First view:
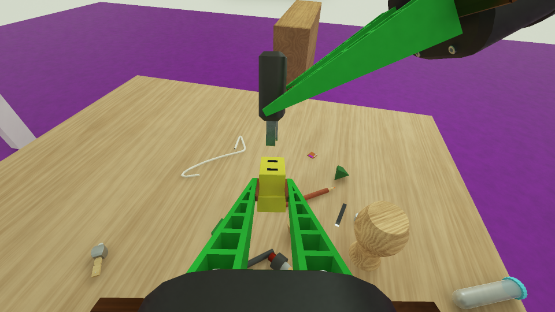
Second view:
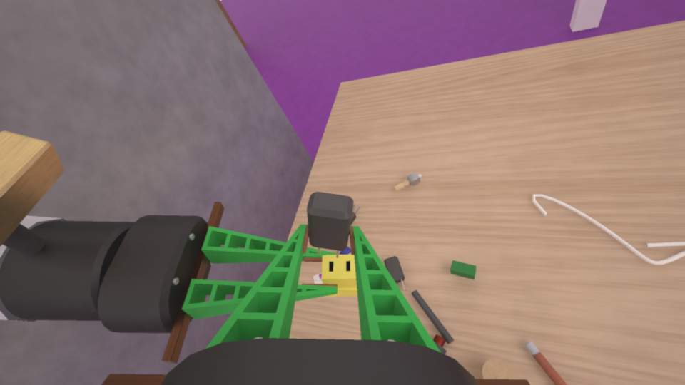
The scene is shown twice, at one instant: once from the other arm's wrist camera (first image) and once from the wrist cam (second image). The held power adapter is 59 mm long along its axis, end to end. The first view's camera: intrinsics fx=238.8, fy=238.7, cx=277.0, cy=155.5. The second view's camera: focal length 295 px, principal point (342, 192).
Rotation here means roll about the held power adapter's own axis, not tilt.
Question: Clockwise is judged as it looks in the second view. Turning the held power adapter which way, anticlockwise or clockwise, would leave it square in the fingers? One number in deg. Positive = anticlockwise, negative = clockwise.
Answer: 7.4
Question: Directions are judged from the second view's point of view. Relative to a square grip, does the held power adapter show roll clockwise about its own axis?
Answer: yes
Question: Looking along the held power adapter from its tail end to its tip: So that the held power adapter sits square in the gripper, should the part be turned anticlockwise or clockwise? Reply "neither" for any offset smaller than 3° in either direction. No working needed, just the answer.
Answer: anticlockwise
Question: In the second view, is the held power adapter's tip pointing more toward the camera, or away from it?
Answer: away
